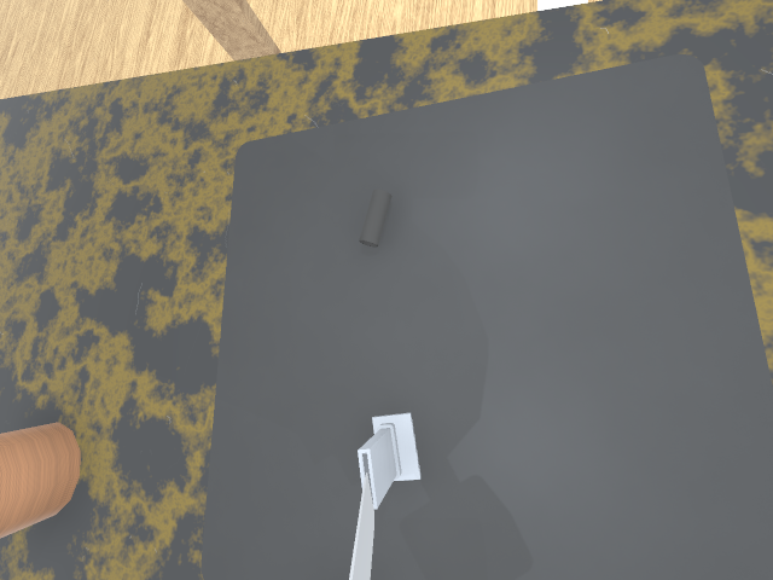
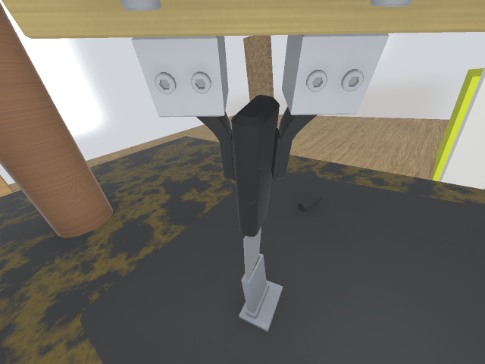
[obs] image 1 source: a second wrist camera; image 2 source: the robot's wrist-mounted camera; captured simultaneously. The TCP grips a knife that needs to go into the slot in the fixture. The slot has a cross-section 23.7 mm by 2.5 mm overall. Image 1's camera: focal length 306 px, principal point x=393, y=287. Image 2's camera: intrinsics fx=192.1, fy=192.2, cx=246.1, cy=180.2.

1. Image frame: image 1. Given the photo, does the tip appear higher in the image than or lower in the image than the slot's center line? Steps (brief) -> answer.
Tip at x=370, y=492, slot at x=367, y=478
Gap along the axis ≈ 3.9 mm
Pushed straight in, it lands at x=372, y=488
Its miss has a component of 9.3 px toward the bottom of the picture
Scale that way ≈ 2.15 px/mm
Offset = 9.3 / 2.15 = 4.3 mm
=> lower

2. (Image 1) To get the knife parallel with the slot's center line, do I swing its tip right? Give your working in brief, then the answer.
Tip at x=370, y=492
30 mm back along its center line: x=364, y=543
If it were straight, that would be at x=346, y=528
The difference has a component of 17.9 px right
At about 2.39 px/mm, that's 17.9 / 2.39 = 7.5 mm
Its back end leans asin(7.5 / 30) = 14° that way, so its tip points left
=> yes

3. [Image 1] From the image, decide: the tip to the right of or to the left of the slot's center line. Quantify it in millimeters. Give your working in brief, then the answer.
Tip at x=370, y=492, slot at x=367, y=478
Gap along the axis ≈ 3.9 mm
Pushed straight in, it lands at x=372, y=488
Its miss has a component of 5.8 px right
Scale that way ≈ 1.88 px/mm
Offset = 5.8 / 1.88 = 3.1 mm
=> 3.1 mm right

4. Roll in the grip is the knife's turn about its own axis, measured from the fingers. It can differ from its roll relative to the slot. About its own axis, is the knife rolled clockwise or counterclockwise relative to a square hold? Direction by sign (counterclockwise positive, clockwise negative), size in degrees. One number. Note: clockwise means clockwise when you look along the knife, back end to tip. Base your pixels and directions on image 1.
-27

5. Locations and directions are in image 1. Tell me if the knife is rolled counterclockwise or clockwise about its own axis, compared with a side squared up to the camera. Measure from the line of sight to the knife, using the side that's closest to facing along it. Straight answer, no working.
counterclockwise

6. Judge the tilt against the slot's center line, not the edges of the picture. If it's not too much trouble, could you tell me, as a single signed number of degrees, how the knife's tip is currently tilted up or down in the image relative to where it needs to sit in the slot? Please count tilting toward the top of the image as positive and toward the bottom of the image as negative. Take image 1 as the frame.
+10°
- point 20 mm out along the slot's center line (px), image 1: x=352, y=498
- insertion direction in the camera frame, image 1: [0.25, 0.16, 0.95]
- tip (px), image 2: x=252, y=269
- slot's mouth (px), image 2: x=252, y=266
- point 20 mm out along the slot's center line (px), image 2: x=250, y=249
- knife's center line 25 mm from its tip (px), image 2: x=252, y=255
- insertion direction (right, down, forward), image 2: [0.12, 0.87, 0.47]
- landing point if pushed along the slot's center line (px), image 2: x=253, y=272
